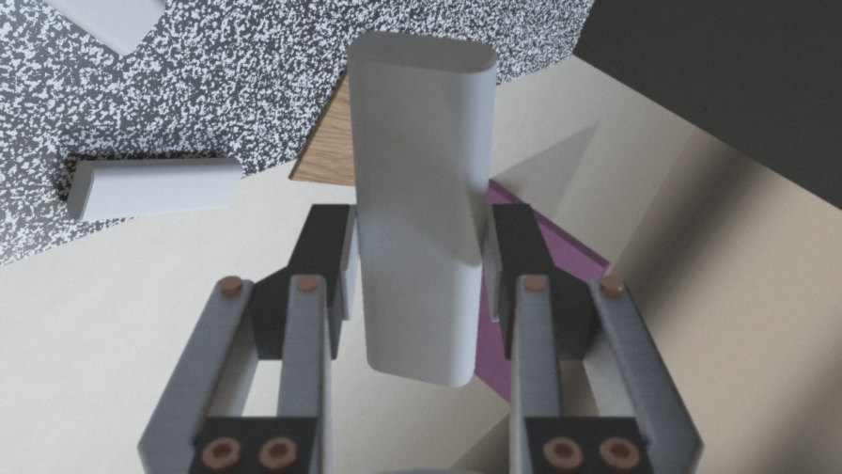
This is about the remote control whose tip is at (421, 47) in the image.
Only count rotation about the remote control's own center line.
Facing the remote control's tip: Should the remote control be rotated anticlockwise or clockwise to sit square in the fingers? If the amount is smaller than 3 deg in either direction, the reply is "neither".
Anticlockwise

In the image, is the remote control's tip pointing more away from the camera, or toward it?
Toward

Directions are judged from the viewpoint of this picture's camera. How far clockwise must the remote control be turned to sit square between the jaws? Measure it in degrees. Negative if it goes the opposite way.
-16
